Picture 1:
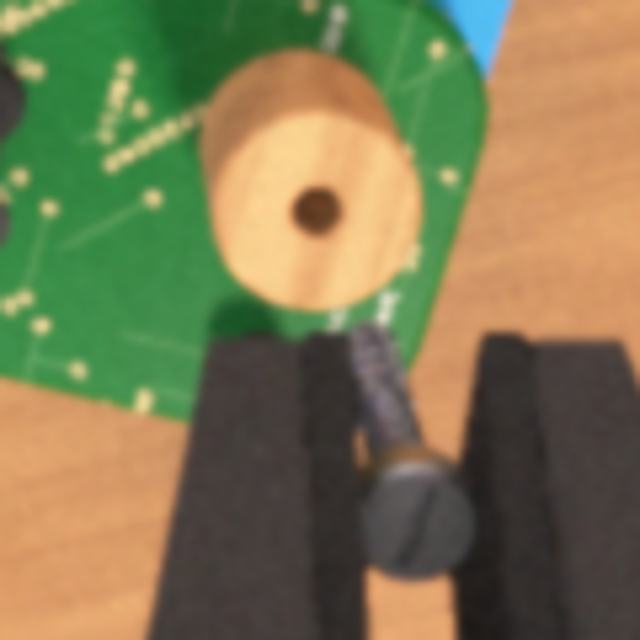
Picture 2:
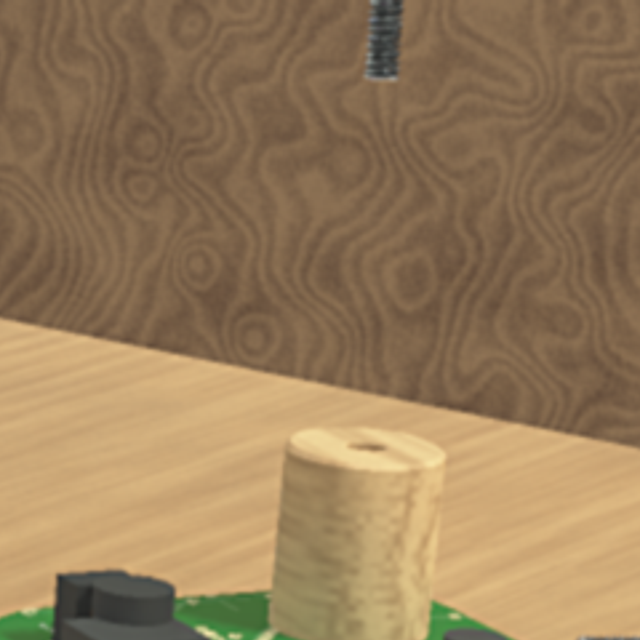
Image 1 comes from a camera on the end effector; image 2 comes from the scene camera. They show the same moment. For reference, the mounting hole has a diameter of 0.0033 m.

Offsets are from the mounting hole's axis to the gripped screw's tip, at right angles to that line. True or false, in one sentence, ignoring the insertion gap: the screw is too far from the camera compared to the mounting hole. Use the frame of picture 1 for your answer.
False, it is not too far from the camera.
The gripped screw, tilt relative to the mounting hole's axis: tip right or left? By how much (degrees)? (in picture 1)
Right, 1°
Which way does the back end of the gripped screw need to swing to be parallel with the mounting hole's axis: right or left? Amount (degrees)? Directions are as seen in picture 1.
Right, 1°
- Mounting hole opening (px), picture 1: (317, 211)
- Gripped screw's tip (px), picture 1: (368, 345)
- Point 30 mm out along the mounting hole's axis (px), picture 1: (368, 377)
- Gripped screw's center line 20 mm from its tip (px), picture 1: (407, 492)
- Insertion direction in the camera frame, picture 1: [-0.02, -0.25, 0.97]
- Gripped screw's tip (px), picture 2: (382, 78)
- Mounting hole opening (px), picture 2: (365, 445)
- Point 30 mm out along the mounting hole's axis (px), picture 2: (400, 93)
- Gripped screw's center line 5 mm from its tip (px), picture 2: (386, 18)
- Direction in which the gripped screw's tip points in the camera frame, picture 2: [-0.02, 0.95, 0.32]
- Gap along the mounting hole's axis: 30.9 mm
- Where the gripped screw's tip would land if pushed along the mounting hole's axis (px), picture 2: (346, 440)
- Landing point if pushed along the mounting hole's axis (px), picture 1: (315, 179)
